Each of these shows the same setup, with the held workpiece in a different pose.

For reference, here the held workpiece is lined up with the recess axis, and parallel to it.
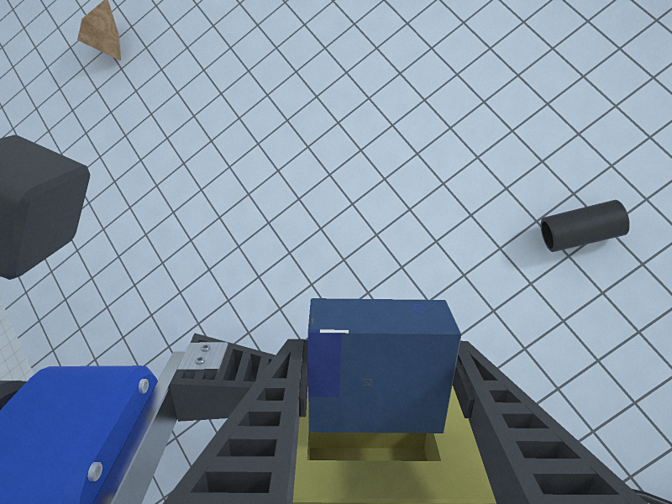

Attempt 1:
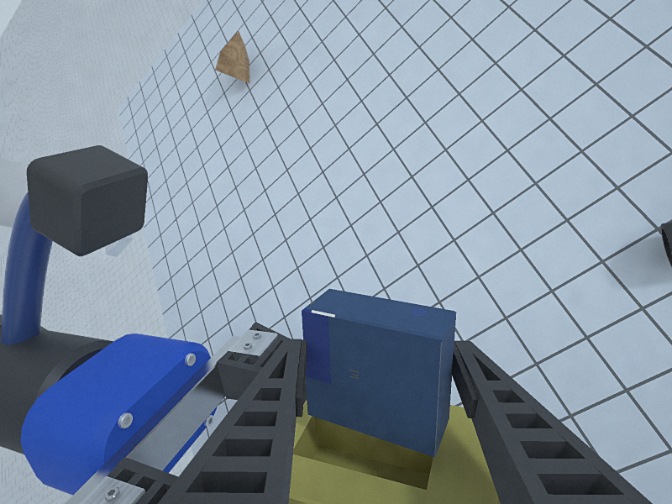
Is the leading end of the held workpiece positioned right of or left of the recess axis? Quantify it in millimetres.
5 mm right
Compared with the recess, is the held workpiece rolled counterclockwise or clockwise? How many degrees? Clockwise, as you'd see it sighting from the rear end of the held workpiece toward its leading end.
6° clockwise
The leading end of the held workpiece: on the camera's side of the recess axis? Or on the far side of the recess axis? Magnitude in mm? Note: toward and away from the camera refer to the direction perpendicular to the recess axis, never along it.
4 mm to the far side
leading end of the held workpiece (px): (377, 418)
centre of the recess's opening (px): (363, 446)
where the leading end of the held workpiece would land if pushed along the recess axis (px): (378, 434)

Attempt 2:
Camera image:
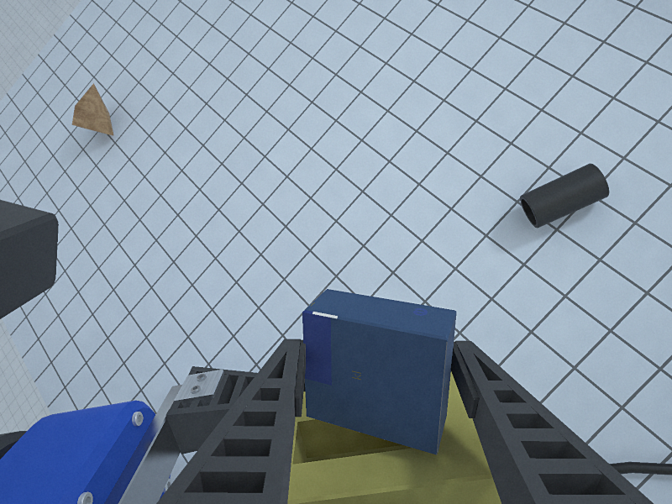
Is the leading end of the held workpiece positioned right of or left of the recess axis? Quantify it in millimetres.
6 mm right
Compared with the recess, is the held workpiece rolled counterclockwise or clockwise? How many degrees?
23° clockwise
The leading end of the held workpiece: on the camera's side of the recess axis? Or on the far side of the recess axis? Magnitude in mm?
1 mm to the camera's side
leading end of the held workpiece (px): (376, 417)
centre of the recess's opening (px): (359, 432)
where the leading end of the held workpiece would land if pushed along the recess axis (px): (378, 432)
